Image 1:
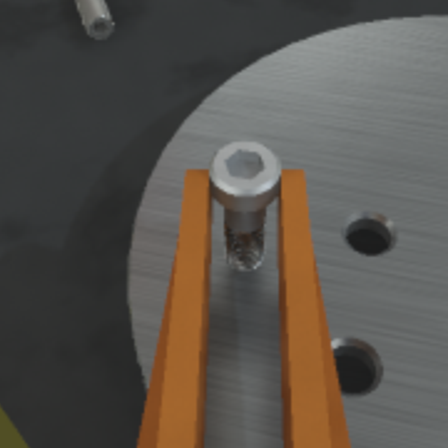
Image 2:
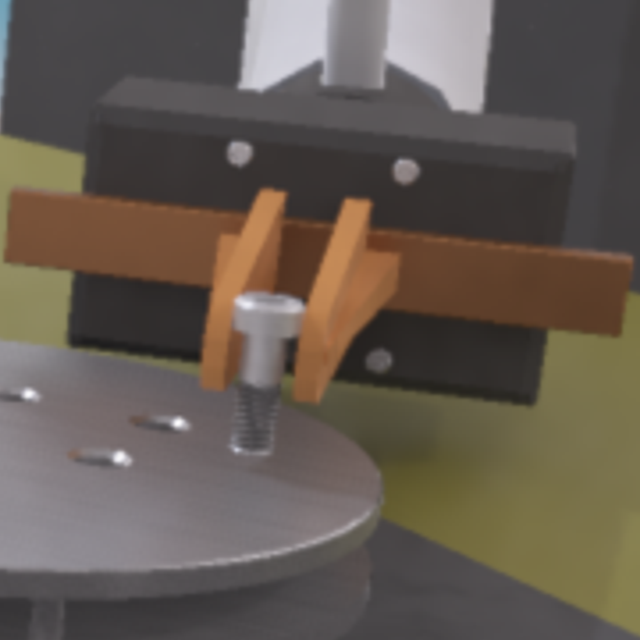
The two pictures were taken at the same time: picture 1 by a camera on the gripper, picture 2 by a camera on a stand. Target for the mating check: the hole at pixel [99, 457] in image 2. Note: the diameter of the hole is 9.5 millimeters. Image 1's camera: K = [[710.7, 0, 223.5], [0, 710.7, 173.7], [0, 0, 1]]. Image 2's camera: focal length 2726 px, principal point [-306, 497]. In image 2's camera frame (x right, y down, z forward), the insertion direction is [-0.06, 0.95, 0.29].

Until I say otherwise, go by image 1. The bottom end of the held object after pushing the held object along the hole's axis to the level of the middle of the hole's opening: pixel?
[244, 264]
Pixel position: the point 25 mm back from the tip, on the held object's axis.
[244, 174]
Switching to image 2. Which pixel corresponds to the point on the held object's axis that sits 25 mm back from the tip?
[268, 314]
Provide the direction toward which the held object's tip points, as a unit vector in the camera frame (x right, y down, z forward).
[-0.07, 0.96, 0.28]
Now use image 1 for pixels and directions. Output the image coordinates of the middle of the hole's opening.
[369, 233]
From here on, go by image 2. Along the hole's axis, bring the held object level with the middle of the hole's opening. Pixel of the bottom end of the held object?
[249, 466]
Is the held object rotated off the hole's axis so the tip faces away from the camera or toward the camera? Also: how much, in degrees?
toward, 1°
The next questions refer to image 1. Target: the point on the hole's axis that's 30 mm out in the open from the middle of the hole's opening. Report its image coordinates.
[392, 132]
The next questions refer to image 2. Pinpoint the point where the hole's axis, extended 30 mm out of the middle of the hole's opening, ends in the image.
[116, 295]
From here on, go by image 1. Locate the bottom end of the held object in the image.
[244, 255]
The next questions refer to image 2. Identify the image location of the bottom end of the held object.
[251, 449]
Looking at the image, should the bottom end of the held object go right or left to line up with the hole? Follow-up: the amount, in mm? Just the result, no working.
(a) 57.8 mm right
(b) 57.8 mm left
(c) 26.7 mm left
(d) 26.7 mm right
c
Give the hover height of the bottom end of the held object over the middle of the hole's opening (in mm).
3.2 mm
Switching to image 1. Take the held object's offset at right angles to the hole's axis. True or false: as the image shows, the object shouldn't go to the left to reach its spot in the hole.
True
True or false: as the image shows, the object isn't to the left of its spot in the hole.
False
